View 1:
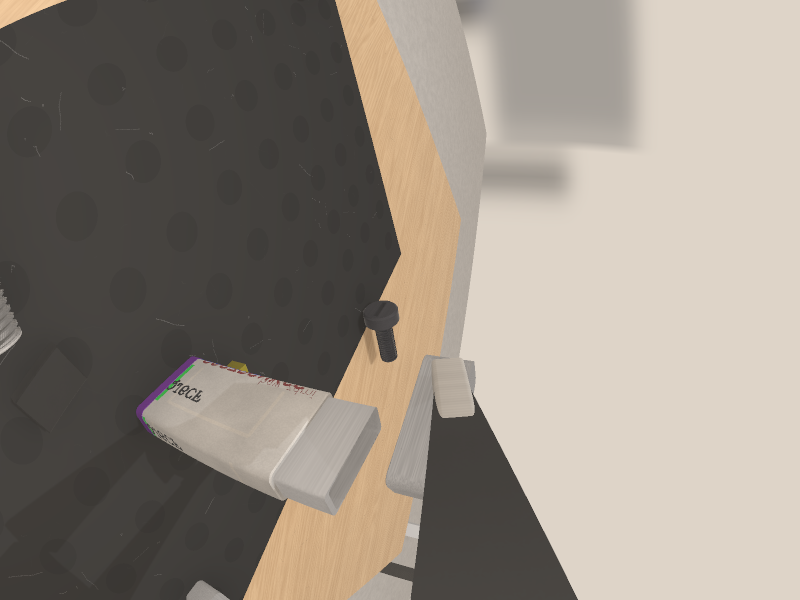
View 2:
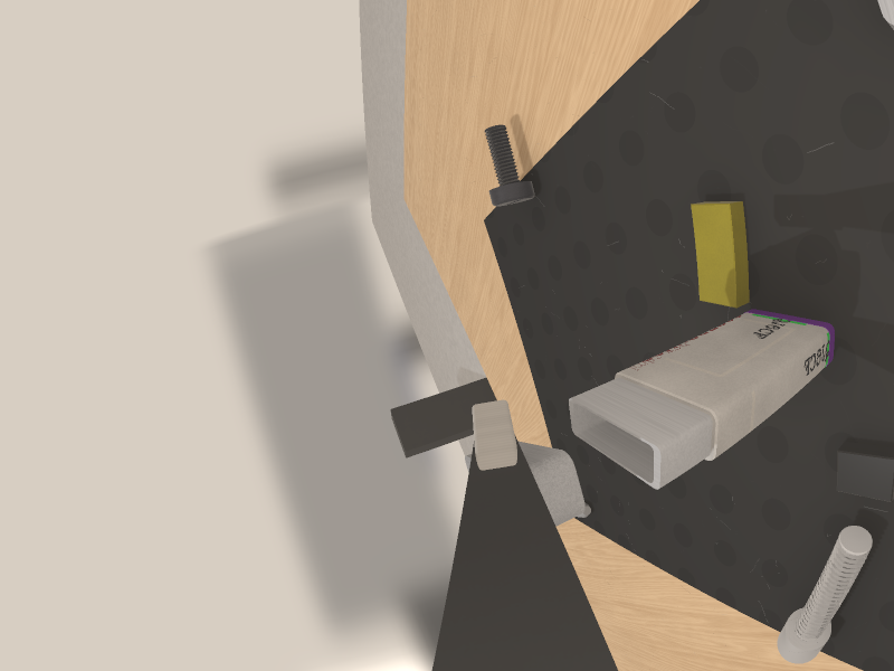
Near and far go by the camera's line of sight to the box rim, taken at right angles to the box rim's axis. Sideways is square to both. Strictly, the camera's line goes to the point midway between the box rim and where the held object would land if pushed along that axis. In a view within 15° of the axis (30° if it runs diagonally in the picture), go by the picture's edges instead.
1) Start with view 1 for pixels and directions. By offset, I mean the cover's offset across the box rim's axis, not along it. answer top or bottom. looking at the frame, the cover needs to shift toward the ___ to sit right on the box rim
bottom
